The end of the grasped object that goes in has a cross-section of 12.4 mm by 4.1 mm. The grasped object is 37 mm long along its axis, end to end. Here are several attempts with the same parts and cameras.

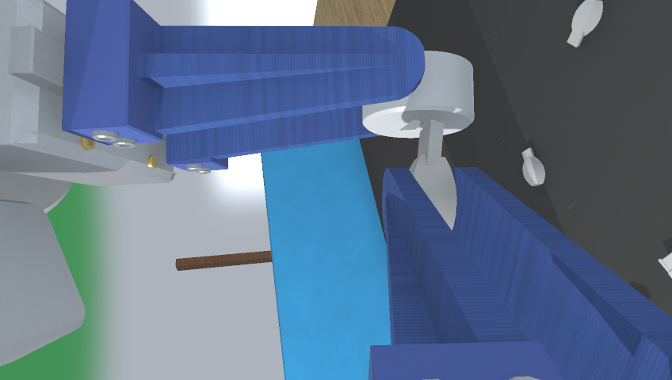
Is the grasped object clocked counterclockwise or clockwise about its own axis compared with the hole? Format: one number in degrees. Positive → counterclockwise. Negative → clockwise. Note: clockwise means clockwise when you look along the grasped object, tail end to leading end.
9
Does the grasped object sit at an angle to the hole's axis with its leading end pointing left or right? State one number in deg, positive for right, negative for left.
6
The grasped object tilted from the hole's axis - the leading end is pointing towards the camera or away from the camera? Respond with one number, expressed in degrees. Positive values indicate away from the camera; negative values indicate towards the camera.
2
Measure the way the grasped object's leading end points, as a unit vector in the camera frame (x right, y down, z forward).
[0.12, -0.98, 0.13]
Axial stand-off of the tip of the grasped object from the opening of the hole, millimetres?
2.7 mm

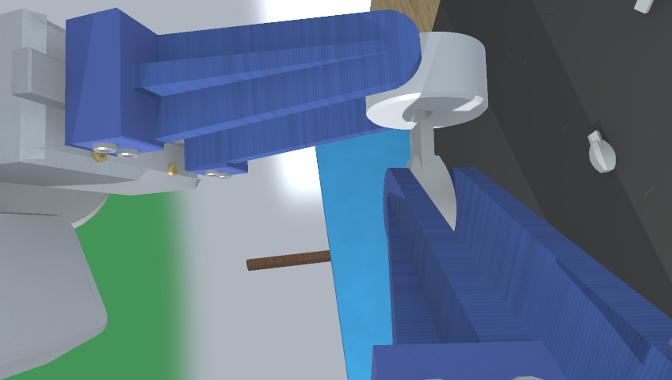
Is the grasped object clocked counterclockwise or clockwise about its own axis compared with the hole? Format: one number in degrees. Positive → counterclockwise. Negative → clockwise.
0
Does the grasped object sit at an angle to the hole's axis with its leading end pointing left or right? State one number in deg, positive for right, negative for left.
0
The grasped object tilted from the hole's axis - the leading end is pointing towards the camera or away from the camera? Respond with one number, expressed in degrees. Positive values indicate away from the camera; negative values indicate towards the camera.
0
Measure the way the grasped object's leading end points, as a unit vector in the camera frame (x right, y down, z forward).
[-0.01, -0.99, 0.11]
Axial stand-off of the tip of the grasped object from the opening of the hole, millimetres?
2.7 mm

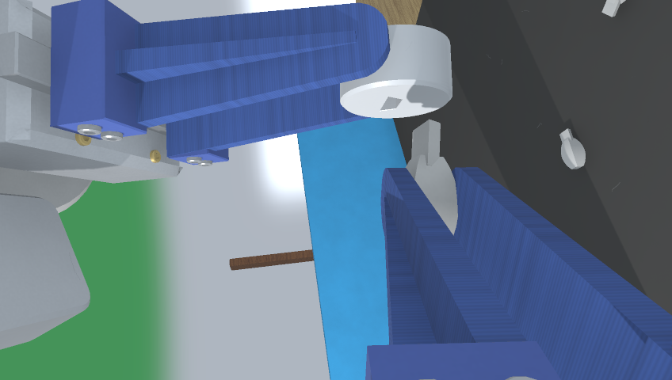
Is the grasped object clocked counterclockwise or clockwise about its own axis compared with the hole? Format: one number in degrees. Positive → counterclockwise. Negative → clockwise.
-6
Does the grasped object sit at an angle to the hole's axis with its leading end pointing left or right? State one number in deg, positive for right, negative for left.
4
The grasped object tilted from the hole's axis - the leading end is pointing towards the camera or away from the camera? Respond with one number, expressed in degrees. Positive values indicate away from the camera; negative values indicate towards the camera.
1
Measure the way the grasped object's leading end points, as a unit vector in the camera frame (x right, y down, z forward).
[0.06, -0.99, 0.12]
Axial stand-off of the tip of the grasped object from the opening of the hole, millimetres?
8.7 mm

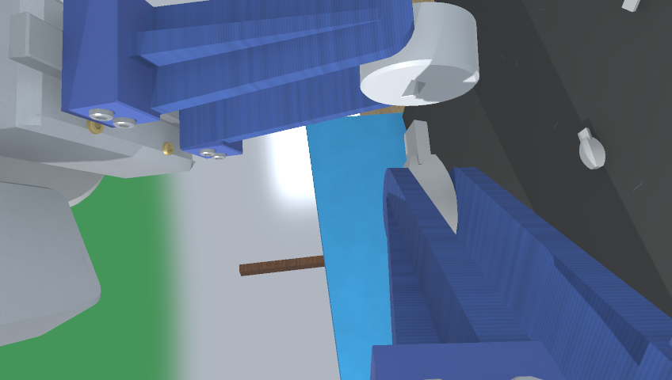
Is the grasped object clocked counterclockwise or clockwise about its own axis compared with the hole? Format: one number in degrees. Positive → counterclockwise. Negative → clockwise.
0
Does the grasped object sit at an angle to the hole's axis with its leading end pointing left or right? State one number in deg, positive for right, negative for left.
-4
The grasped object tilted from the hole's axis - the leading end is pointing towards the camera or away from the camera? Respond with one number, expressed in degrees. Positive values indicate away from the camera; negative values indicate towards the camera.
3
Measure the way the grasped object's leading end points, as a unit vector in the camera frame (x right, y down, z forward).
[-0.07, -0.98, 0.19]
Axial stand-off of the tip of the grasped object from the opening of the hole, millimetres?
11.1 mm

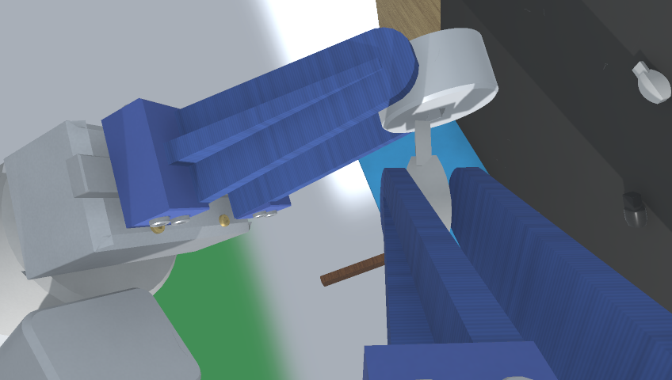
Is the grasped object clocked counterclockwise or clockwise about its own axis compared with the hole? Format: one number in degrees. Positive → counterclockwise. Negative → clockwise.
4
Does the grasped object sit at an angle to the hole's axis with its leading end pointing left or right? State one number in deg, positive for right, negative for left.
13
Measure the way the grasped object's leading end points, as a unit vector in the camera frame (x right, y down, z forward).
[-0.02, -0.99, 0.11]
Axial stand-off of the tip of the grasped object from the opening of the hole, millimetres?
2.4 mm
